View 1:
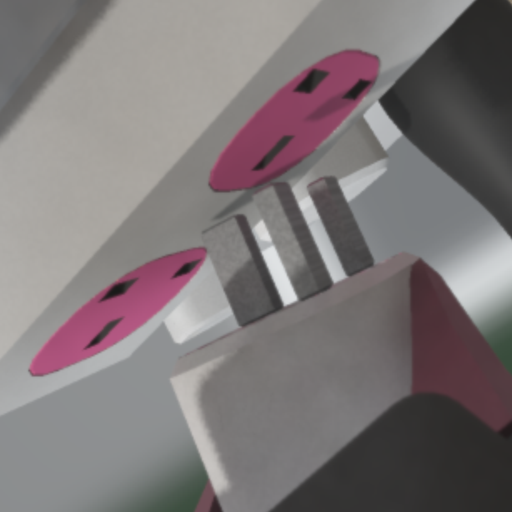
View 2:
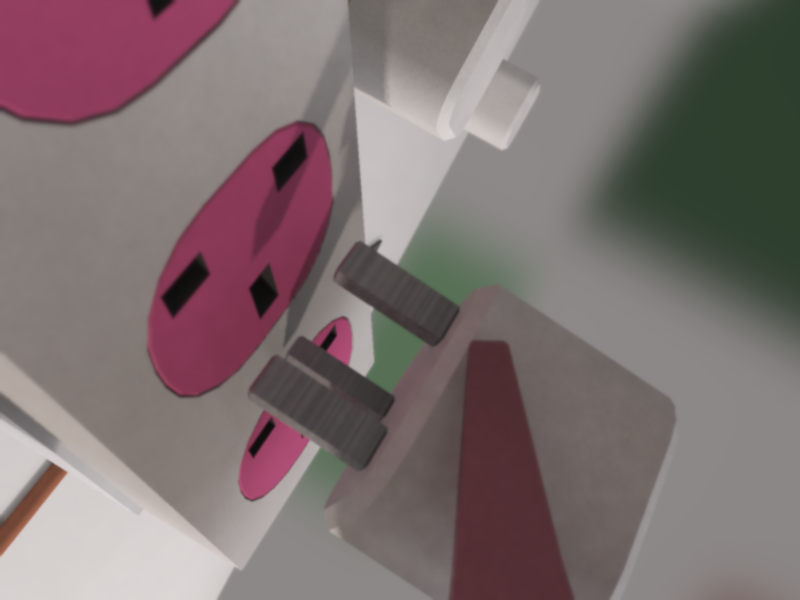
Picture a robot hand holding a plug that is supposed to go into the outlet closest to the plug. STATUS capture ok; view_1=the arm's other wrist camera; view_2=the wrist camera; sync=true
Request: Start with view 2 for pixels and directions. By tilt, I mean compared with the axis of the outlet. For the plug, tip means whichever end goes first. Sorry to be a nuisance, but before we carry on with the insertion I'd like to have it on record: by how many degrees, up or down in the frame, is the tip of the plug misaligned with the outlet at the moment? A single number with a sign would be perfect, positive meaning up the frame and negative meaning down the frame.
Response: +7°
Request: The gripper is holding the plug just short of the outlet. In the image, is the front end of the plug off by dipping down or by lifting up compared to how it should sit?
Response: up
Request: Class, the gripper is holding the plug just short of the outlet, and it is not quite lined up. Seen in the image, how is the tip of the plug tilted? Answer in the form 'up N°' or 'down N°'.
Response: up 7°
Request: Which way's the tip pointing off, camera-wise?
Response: Toward the camera.
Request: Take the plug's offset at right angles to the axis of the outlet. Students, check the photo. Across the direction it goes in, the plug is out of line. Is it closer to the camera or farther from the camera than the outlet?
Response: Farther
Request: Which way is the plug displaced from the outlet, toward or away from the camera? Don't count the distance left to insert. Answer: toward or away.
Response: away
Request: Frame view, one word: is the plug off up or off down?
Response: down
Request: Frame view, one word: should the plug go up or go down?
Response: up
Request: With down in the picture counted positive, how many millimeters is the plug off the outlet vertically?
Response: 6.9 mm
